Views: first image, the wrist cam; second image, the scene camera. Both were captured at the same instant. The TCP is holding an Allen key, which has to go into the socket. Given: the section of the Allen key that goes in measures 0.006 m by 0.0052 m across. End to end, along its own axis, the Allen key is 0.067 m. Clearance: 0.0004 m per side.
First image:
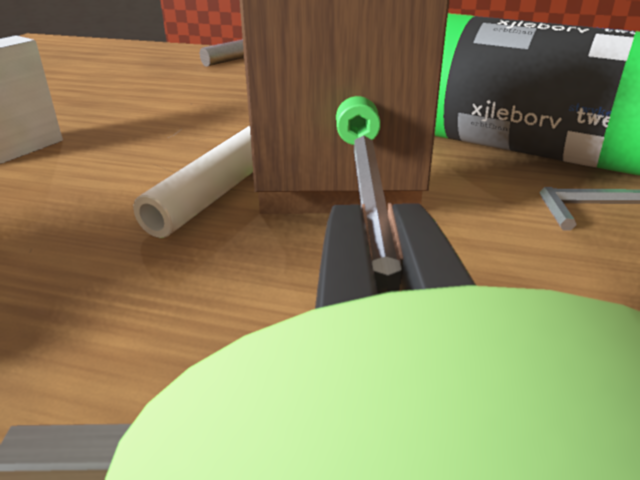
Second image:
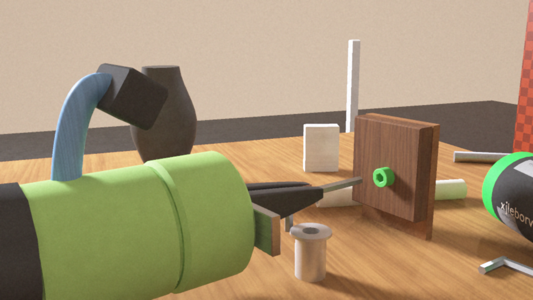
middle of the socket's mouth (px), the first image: (358, 125)
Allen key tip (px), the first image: (363, 144)
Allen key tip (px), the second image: (360, 180)
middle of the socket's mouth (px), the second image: (379, 178)
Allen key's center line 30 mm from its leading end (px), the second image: (328, 187)
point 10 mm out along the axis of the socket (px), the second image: (370, 180)
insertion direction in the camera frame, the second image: [0.82, -0.14, 0.55]
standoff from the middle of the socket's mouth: 20 mm
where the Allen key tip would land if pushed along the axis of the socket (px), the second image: (379, 175)
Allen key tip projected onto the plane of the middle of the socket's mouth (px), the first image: (359, 118)
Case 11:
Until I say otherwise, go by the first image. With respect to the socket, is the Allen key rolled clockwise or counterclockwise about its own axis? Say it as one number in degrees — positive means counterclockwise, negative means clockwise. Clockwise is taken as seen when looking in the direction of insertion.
+1
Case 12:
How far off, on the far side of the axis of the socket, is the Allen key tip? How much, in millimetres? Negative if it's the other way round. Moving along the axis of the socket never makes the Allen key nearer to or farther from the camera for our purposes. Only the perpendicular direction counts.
-2
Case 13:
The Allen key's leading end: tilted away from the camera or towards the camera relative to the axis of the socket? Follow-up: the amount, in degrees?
0°
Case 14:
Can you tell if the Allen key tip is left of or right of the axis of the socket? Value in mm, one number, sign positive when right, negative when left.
0
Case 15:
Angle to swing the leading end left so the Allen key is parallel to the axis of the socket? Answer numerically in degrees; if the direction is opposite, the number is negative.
0
